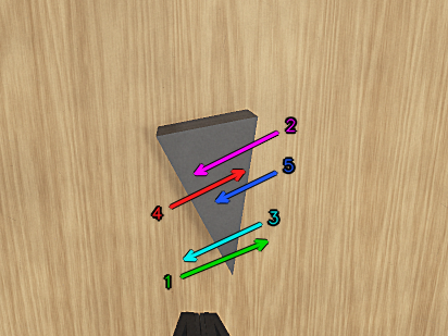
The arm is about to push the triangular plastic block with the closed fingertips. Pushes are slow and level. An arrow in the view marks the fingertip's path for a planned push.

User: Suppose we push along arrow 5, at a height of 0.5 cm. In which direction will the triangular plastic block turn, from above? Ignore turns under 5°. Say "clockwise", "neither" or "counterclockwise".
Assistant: clockwise

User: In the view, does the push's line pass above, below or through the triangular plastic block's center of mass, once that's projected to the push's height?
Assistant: Below it

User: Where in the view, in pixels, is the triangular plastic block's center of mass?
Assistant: (213, 172)

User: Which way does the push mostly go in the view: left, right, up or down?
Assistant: left
